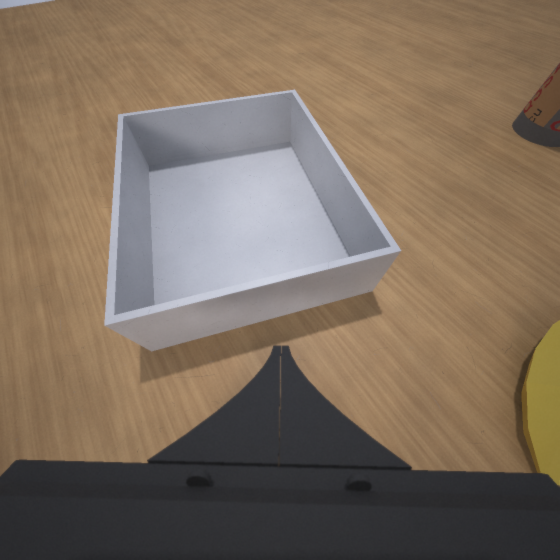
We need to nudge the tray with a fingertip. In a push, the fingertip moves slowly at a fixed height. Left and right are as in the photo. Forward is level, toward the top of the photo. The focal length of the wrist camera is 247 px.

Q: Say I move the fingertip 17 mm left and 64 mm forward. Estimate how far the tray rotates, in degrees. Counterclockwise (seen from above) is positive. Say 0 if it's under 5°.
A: 0

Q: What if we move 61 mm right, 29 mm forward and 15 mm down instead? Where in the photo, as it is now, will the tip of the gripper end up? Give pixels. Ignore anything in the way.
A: (390, 303)

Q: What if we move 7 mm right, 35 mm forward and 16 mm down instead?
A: (293, 294)
